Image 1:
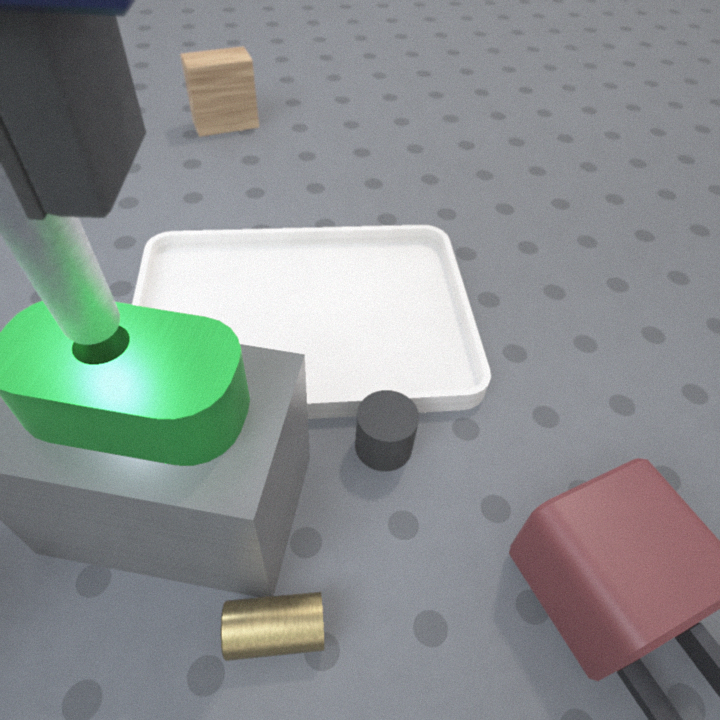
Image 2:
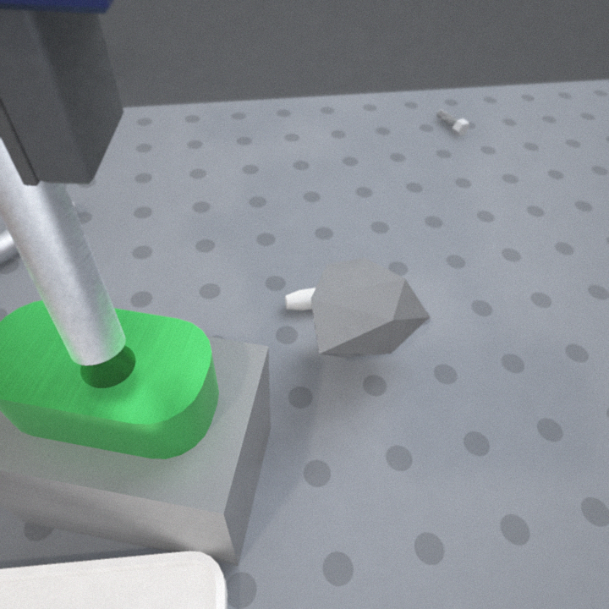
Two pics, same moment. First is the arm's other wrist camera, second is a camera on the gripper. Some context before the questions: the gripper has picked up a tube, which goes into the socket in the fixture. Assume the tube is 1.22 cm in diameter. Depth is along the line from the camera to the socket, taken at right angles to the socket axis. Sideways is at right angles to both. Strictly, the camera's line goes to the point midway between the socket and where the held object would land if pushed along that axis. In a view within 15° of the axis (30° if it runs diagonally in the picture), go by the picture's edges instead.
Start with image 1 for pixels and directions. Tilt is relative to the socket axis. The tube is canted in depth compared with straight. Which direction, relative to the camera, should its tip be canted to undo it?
Toward the camera

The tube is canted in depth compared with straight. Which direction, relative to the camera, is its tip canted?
Away from the camera
